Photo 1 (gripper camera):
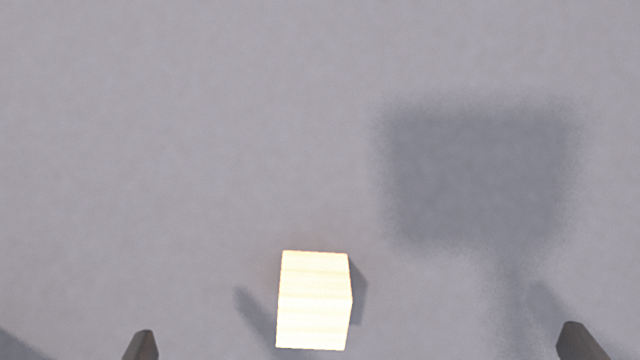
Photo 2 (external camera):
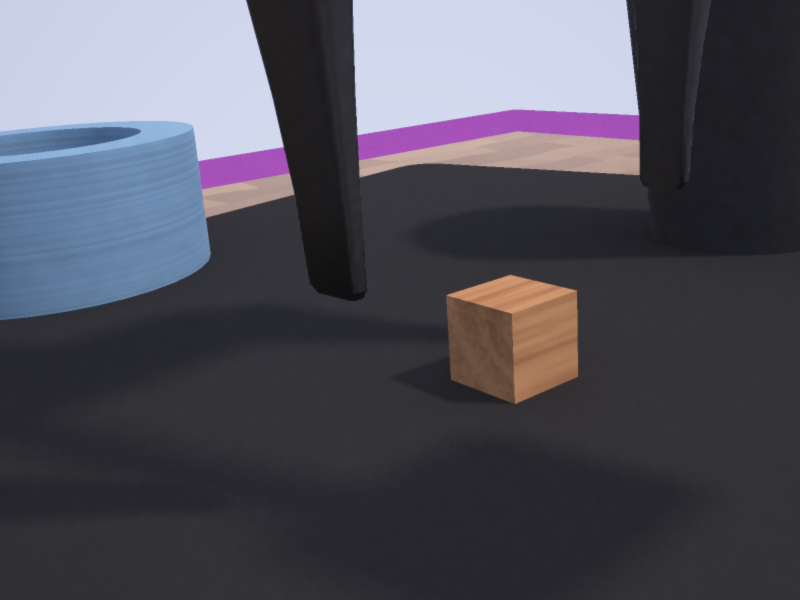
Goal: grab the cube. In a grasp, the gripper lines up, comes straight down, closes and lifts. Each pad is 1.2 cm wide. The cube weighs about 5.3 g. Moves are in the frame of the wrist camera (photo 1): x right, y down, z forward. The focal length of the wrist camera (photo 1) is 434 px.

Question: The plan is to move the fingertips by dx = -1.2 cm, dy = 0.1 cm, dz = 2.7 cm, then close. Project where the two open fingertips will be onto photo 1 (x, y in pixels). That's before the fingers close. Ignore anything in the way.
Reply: (150, 311) and (471, 305)

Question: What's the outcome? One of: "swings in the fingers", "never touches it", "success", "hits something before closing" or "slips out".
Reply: success
